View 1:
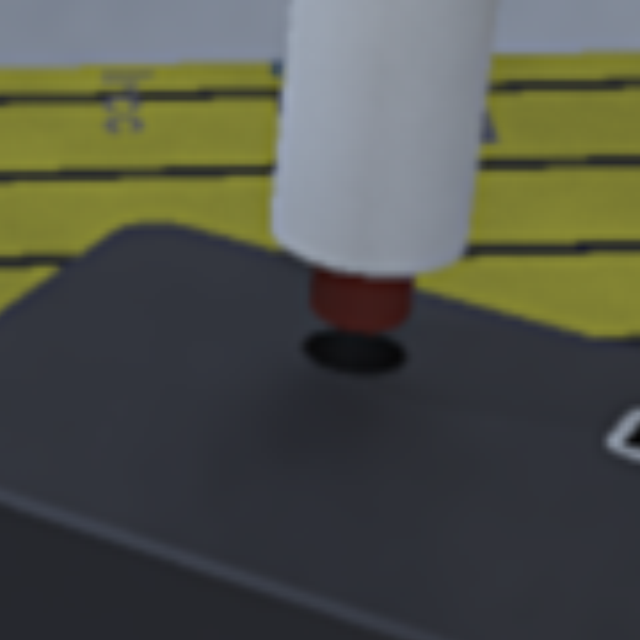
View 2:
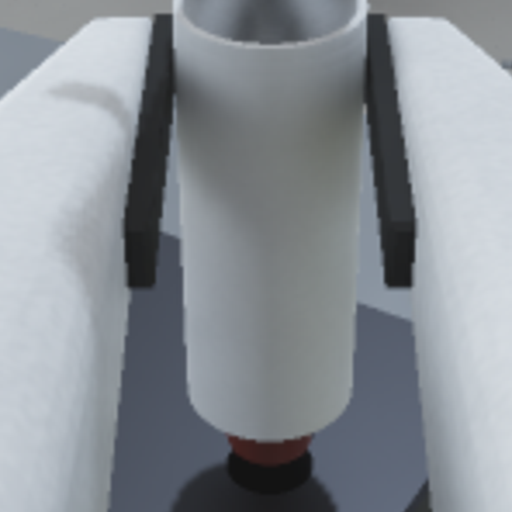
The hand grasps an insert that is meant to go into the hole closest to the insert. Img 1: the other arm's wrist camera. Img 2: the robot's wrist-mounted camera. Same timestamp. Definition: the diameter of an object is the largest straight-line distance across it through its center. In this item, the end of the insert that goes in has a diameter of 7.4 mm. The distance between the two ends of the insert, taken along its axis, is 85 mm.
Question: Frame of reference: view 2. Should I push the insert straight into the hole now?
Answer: Yes. It's lined up and straight, so slide it straight in.
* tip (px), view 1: (359, 310)
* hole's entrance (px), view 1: (354, 351)
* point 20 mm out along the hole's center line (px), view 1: (383, 95)
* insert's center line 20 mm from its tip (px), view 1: (388, 50)
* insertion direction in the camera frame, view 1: [-0.04, 0.91, 0.41]
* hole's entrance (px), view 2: (269, 463)
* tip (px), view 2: (269, 436)
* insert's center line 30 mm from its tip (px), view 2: (269, 144)
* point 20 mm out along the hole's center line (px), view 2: (269, 285)
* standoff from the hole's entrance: 3 mm
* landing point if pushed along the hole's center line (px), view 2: (269, 463)
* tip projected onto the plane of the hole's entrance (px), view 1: (354, 351)
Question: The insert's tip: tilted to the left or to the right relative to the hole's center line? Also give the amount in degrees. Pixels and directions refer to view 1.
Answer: 0.0°
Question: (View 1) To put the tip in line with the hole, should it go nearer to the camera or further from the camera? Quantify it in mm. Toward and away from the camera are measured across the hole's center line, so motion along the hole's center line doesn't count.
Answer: 0 mm
